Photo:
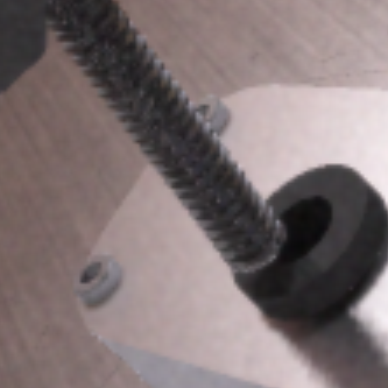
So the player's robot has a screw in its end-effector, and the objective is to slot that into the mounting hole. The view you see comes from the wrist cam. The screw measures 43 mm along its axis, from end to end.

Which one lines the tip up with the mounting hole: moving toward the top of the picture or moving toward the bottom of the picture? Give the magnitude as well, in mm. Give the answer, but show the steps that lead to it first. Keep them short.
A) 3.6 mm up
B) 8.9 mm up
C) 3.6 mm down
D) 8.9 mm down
Tip at (258, 249), mounting hole at (298, 230)
Gap along the axis ≈ 2.0 mm
Pushed straight in, it lands at (273, 264)
Its miss has a component of 41.6 px toward the bottom of the picture
Scale that way ≈ 11.7 px/mm
Offset = 41.6 / 11.7 = 3.6 mm
=> A
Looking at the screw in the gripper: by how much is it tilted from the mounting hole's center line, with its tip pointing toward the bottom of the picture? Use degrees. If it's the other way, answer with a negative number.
+8
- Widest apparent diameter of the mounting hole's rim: 85 px
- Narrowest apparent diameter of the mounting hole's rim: 47 px
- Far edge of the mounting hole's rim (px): (281, 214)
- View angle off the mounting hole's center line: 58 degrees
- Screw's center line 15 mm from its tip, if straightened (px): (145, 138)
